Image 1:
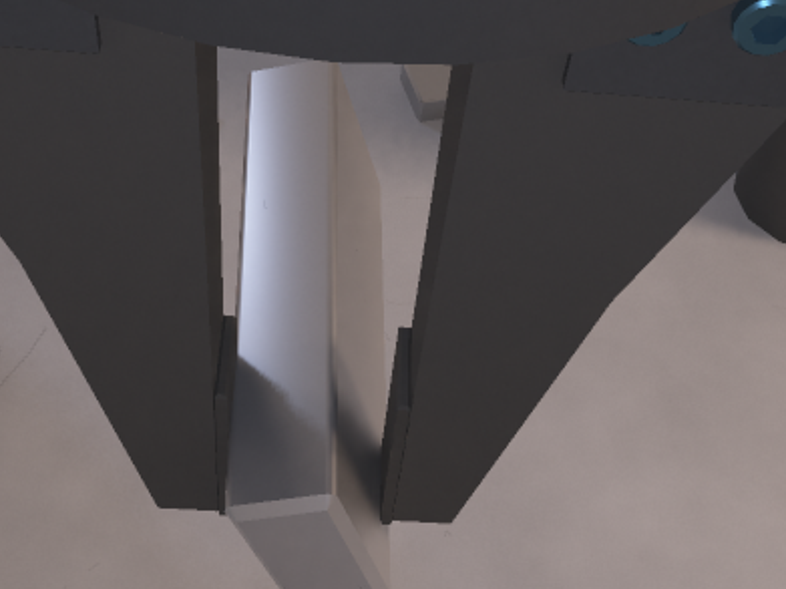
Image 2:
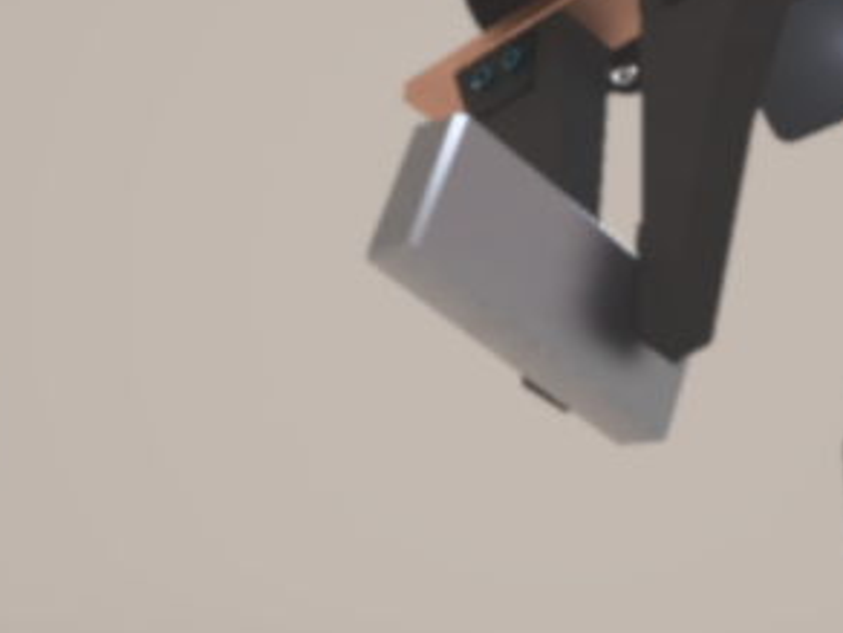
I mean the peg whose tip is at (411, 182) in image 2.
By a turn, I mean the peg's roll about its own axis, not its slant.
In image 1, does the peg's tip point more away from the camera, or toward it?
away

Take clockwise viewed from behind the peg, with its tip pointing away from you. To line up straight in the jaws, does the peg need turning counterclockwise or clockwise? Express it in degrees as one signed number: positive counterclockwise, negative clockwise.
-17

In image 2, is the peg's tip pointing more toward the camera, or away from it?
toward
